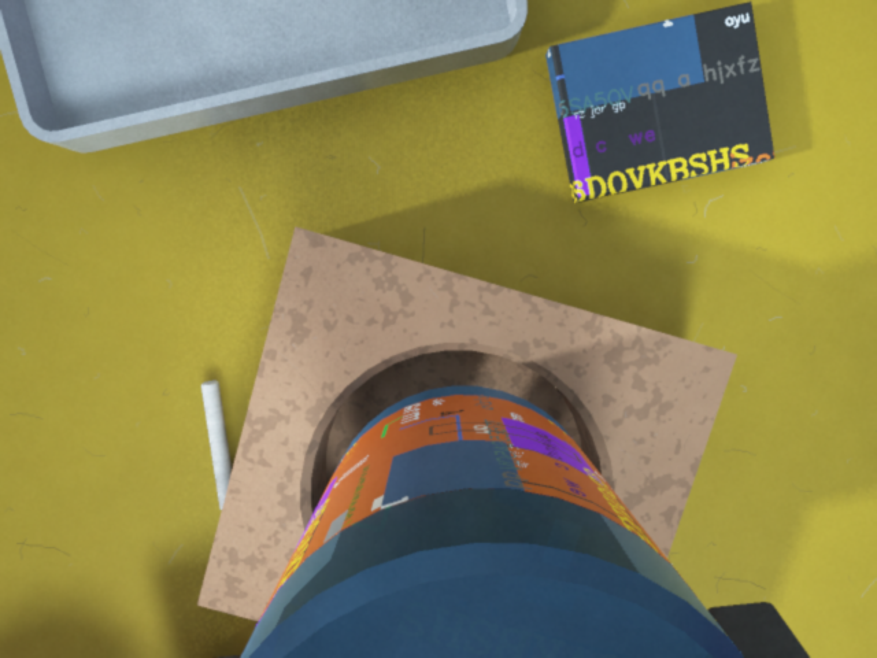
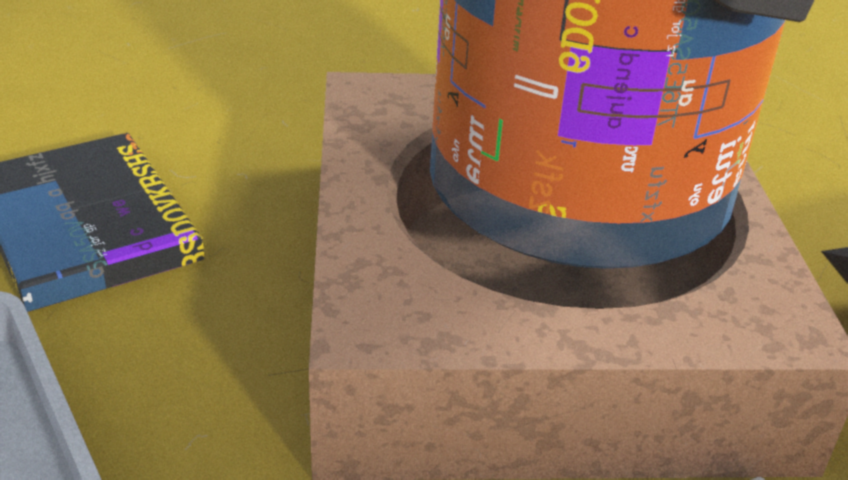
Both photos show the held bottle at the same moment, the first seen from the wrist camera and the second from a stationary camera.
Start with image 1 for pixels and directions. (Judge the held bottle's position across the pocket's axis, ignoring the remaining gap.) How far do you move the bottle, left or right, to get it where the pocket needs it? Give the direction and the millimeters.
1 mm left

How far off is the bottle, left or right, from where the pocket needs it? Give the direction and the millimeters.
1 mm right

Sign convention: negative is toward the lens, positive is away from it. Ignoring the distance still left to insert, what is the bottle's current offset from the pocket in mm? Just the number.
3

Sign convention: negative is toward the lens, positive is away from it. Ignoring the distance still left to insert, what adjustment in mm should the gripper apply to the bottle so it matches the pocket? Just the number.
-3

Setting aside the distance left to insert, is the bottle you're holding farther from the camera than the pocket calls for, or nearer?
Farther
